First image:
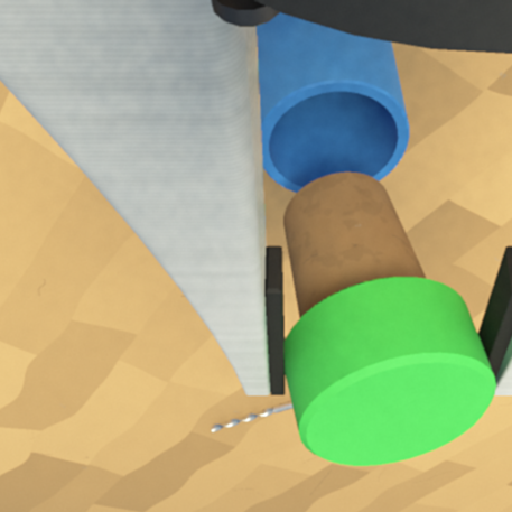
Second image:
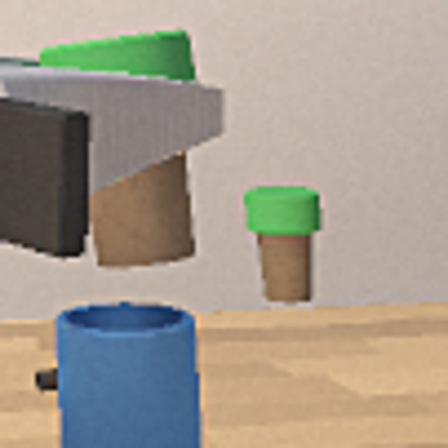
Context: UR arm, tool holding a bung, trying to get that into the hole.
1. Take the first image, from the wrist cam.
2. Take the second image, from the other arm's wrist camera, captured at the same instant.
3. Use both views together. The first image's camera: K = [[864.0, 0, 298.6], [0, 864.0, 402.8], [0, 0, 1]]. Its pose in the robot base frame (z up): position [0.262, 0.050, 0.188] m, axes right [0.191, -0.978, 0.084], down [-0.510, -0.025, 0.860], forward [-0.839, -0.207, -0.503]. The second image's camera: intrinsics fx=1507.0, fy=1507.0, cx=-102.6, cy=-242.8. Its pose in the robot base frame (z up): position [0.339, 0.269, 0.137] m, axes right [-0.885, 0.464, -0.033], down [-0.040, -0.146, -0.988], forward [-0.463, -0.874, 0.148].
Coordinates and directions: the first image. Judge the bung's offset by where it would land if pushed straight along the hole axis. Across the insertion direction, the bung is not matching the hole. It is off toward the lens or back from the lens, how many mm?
Back from the lens, 7.0 mm.
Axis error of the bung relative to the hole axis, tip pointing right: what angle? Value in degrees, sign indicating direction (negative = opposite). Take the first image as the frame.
-7
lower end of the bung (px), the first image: (336, 213)
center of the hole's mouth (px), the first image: (333, 144)
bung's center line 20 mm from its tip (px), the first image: (362, 298)
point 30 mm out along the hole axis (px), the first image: (352, 275)
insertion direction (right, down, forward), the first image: [-0.08, -0.86, 0.50]
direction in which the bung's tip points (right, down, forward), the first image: [-0.20, -0.83, 0.52]
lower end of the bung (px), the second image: (146, 259)
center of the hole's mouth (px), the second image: (124, 316)
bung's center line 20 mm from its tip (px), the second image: (130, 157)
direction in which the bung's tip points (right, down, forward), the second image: [0.13, 0.97, -0.22]
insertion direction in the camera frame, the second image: [0.03, 0.99, -0.15]
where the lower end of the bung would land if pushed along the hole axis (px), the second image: (149, 311)
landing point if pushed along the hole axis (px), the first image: (330, 173)
